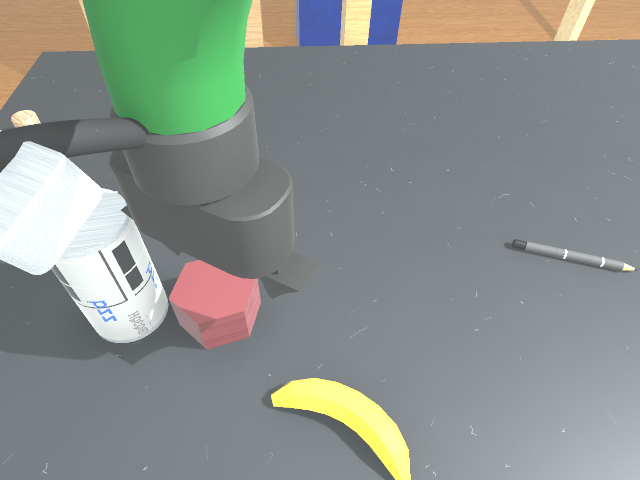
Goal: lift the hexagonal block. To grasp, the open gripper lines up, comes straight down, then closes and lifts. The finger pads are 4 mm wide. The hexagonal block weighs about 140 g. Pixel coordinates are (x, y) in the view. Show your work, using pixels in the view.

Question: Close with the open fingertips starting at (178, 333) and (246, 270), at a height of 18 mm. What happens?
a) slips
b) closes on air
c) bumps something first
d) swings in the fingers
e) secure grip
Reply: Way in: clear.
The fingers overlap it by 25 mm from their tips.
Width at the pads: 66 mm
Once gripped, the pads press on it head-on.
Weight: about 140 g
Center of mass: (217, 300), 5 mm horizontally from the middle of where it's gripped
The pads can hold that.
Answer: e
